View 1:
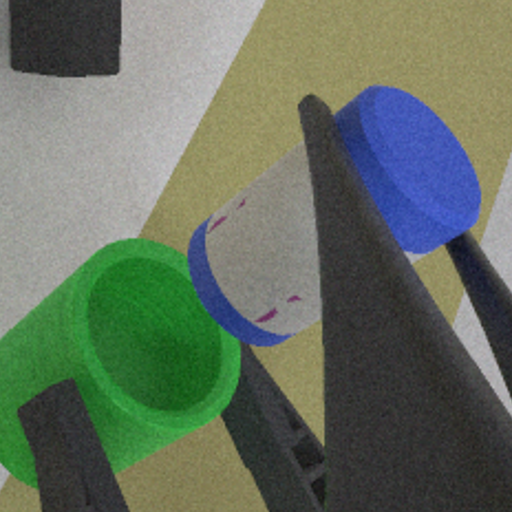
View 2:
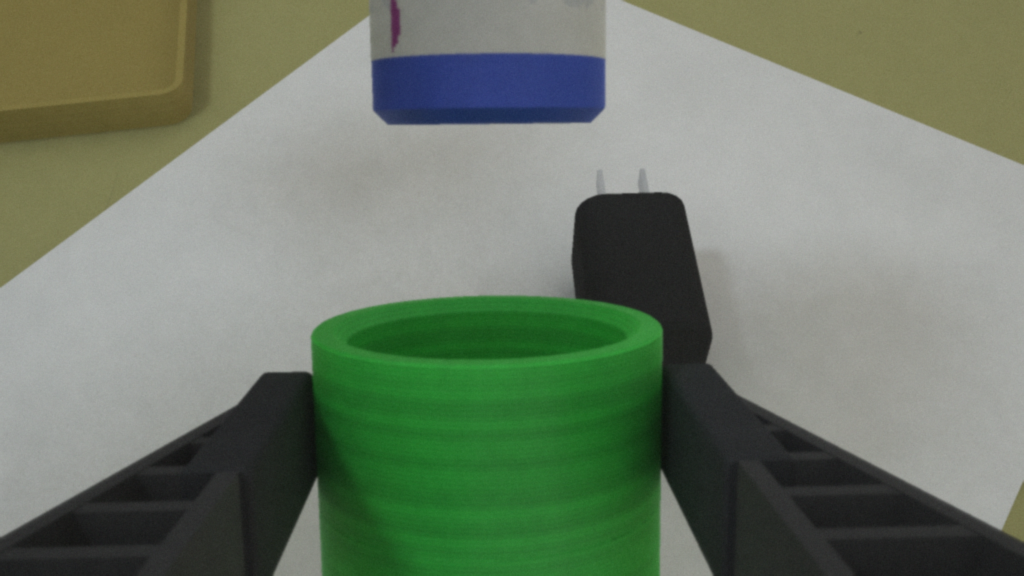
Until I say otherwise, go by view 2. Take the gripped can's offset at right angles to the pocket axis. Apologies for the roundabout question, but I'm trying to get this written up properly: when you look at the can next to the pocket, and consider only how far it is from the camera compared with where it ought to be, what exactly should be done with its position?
Move it farther from the camera

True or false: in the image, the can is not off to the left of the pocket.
True
